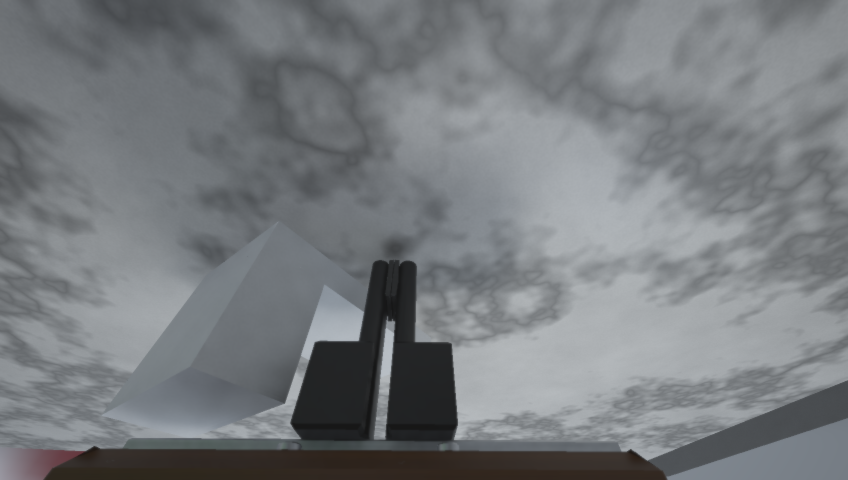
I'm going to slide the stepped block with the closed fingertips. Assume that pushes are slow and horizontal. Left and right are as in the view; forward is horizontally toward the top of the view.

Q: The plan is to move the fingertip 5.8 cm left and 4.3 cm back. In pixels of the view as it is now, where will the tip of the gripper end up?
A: (290, 330)

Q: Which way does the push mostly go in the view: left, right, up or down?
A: left

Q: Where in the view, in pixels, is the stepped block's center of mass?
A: (288, 329)

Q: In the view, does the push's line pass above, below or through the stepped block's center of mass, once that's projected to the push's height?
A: Below it

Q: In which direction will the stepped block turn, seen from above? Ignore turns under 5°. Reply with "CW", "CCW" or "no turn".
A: CW
